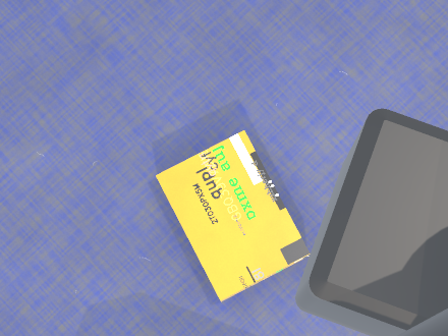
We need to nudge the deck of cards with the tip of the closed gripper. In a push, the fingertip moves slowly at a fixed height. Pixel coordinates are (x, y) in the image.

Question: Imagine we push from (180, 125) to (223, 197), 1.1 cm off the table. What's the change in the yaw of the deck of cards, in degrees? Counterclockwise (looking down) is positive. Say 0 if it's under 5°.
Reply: 0
